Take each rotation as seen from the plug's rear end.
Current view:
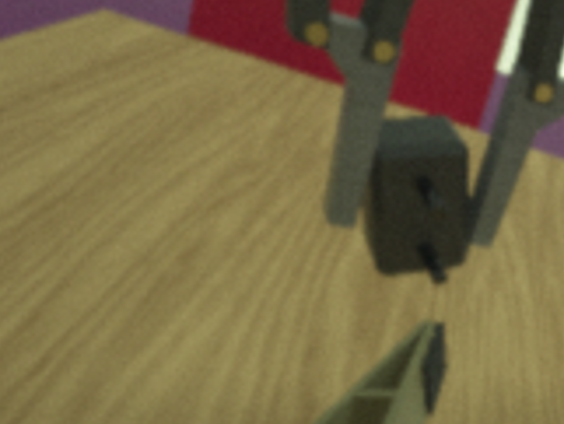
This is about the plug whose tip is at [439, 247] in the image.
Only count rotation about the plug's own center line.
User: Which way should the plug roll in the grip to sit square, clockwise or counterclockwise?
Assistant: Counterclockwise
